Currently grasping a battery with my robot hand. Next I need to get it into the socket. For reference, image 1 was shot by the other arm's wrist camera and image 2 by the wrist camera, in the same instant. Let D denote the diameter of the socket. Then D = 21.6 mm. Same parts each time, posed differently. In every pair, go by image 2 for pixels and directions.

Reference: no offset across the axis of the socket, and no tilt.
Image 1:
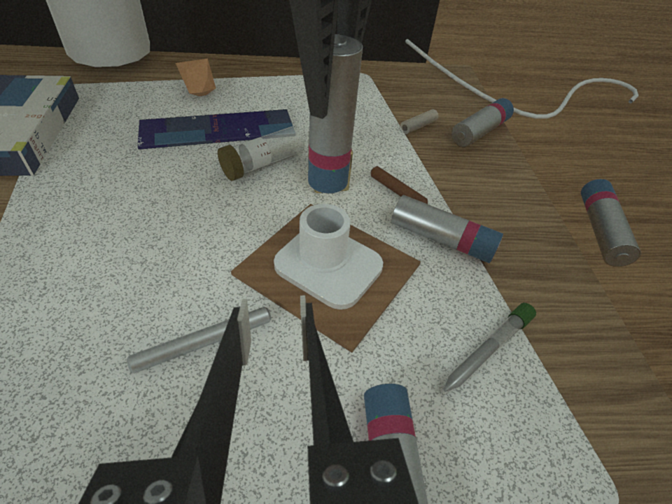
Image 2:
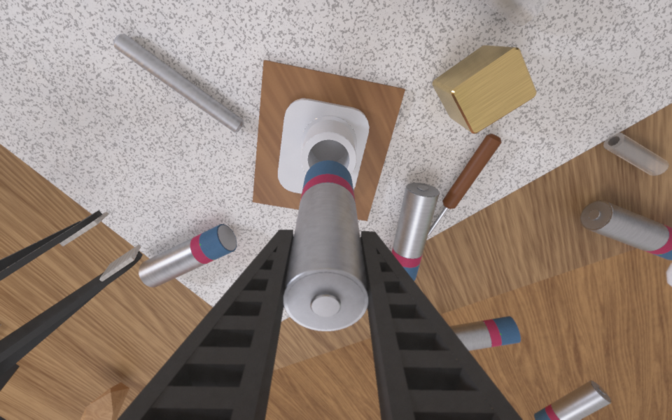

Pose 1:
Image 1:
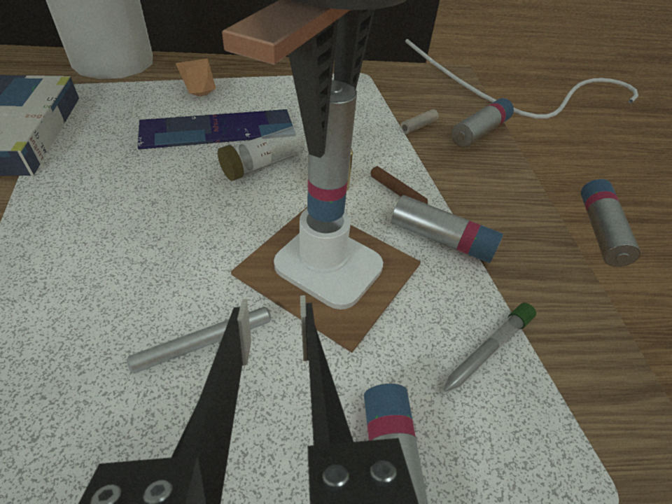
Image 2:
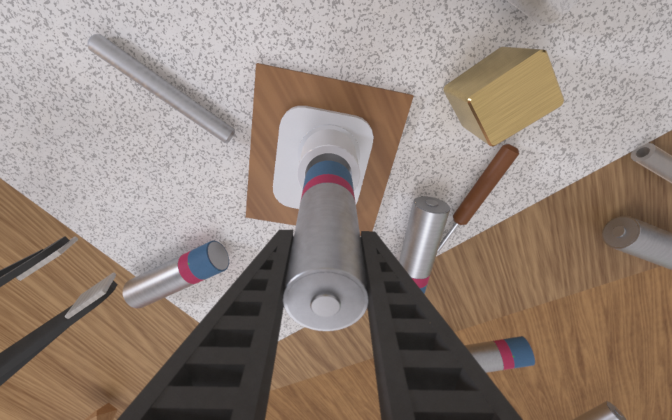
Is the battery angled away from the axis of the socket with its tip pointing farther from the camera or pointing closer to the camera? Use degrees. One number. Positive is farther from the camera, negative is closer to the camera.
0
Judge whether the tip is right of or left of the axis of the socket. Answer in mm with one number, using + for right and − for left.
0
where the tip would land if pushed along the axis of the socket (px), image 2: (328,175)

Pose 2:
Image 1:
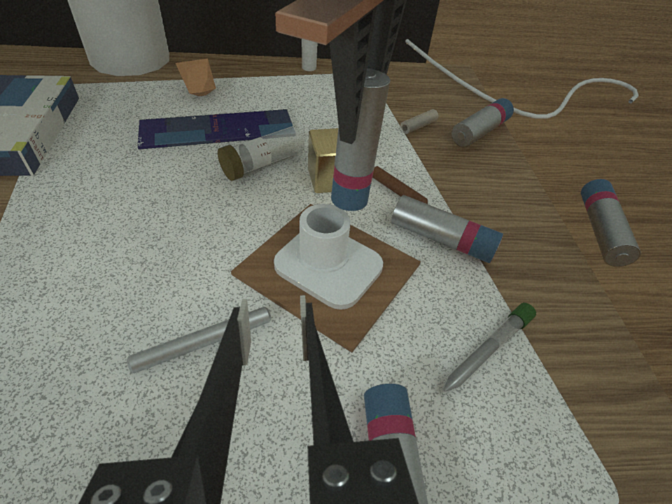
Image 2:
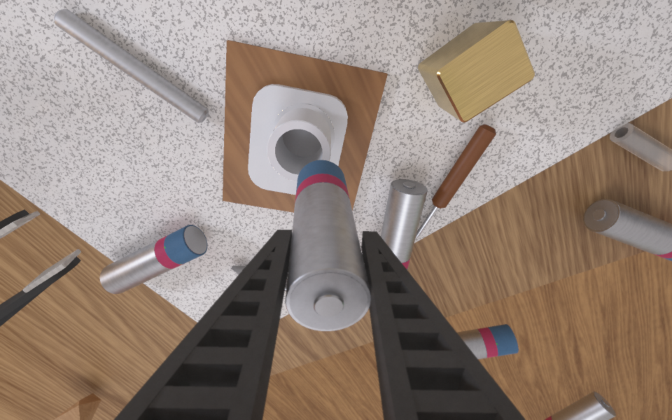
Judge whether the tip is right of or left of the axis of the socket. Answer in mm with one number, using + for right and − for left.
12
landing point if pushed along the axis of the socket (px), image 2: (321,172)

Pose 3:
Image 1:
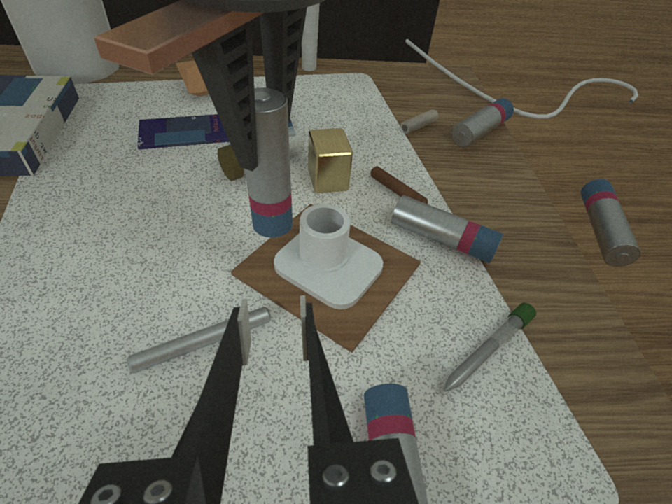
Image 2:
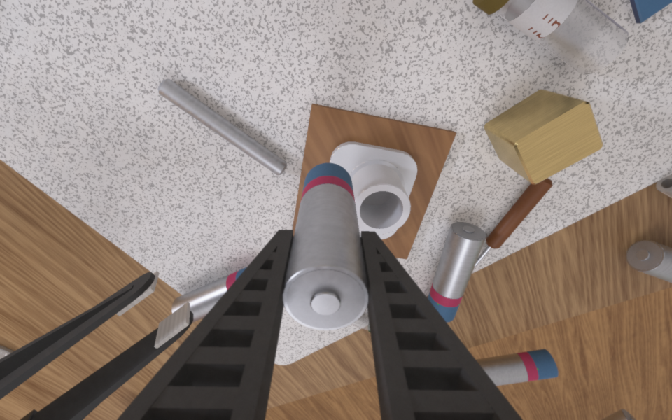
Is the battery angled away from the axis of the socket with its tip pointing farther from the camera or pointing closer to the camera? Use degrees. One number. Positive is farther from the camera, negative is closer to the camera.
2
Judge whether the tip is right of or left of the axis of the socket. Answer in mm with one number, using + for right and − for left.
-23
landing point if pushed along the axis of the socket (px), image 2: (328,175)
